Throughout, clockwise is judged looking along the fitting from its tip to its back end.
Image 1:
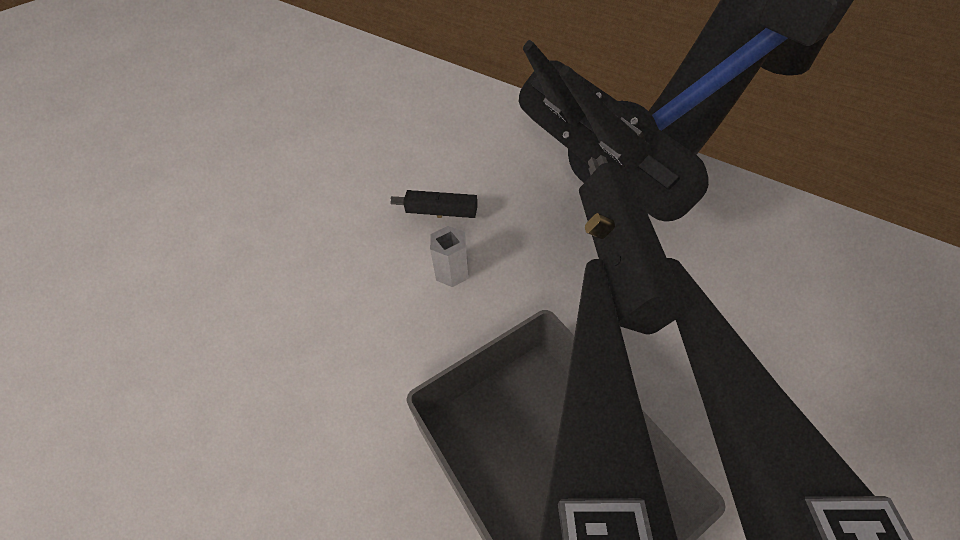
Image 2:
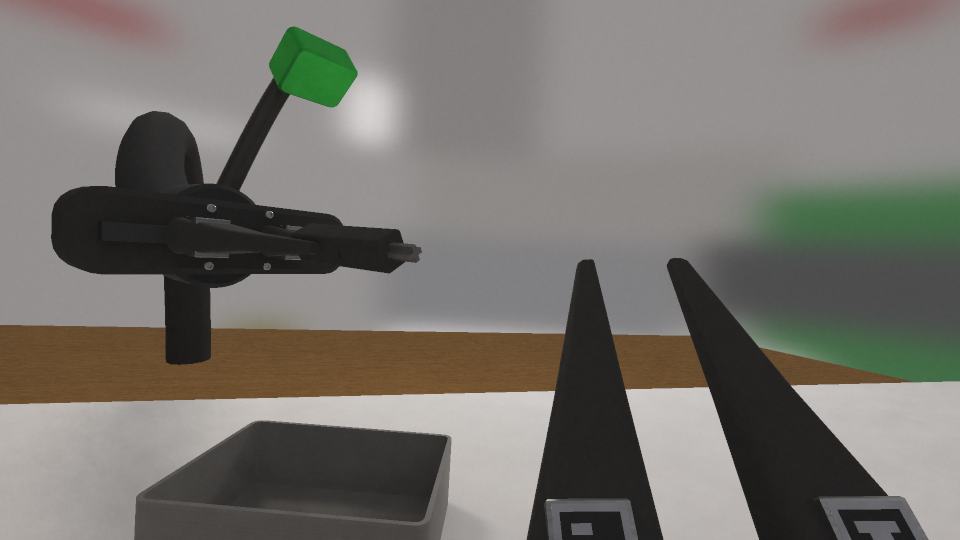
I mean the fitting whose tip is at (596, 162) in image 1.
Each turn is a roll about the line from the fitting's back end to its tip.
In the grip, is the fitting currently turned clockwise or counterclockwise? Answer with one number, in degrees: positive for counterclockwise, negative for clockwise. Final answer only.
29.8
